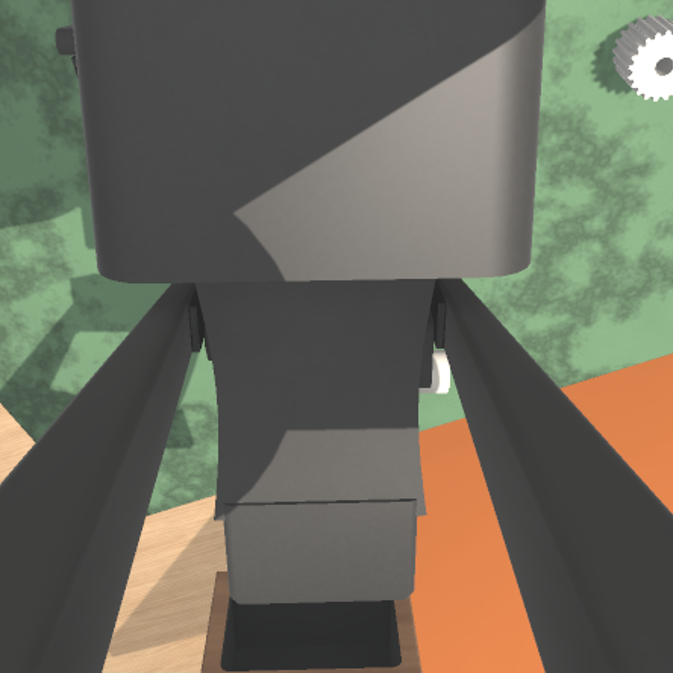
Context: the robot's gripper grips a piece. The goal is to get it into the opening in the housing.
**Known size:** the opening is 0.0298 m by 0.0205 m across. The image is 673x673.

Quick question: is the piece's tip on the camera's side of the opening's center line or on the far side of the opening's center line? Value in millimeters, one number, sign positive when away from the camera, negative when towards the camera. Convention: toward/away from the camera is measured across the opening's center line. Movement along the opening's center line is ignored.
2
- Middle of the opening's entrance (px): (311, 621)
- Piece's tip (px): (321, 560)
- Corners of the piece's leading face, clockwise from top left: (243, 526), (398, 522), (410, 599), (234, 604)
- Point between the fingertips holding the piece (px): (317, 288)
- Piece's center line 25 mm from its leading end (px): (319, 435)
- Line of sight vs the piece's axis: 49°
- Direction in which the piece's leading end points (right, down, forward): [0.01, 0.92, 0.40]
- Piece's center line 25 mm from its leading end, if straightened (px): (319, 436)
